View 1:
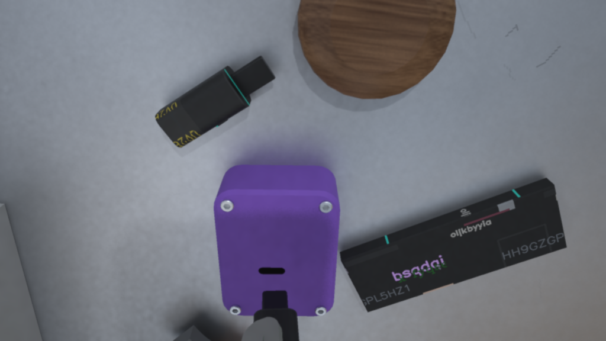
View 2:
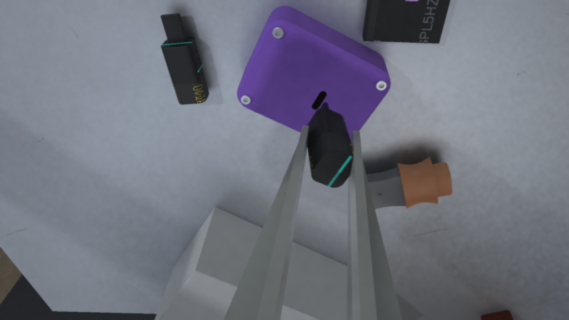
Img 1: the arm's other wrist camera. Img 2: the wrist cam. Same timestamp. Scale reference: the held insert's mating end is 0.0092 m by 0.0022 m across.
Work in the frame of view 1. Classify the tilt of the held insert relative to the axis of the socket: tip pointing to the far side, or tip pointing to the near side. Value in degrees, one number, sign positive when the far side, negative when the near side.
-4

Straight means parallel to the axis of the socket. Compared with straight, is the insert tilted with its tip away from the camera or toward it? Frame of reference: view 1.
It's tilted with its tip toward the camera.

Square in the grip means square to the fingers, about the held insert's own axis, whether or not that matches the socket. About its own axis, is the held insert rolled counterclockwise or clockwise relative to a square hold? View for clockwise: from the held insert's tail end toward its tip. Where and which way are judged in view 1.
Clockwise

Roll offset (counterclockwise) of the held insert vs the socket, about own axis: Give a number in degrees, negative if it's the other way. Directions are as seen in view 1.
-1

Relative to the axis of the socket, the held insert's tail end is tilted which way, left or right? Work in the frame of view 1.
Right

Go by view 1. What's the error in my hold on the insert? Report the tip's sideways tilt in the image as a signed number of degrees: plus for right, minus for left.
-5°

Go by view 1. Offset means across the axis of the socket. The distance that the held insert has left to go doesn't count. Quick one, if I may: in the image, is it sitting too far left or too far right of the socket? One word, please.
right

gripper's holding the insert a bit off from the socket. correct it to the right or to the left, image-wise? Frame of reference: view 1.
to the left

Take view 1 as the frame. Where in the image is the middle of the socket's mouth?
[271, 270]

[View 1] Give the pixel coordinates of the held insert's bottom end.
[274, 292]

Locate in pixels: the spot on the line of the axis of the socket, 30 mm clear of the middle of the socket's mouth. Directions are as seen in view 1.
[265, 332]

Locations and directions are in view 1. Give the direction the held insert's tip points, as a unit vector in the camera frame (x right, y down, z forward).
[-0.08, -0.52, 0.85]

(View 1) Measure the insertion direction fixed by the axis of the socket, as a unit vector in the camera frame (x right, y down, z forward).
[0.00, -0.45, 0.89]

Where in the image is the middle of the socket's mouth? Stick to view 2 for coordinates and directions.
[319, 100]

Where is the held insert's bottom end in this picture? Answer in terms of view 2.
[321, 110]

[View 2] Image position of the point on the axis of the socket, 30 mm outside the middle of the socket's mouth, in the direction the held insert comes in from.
[318, 137]

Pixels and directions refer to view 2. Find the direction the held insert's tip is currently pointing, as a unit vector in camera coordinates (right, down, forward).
[-0.03, -0.59, 0.81]

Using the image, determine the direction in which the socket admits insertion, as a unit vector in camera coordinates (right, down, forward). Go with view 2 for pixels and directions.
[0.08, -0.61, 0.79]

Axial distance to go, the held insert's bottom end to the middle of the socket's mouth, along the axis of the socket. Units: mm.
11.7 mm

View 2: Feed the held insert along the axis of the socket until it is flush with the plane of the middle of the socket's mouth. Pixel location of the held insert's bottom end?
[321, 97]

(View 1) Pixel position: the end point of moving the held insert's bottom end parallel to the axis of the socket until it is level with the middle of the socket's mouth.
[276, 271]

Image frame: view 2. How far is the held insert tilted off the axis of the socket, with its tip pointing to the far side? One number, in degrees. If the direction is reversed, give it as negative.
+2

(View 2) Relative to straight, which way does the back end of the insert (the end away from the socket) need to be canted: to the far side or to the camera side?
Far side
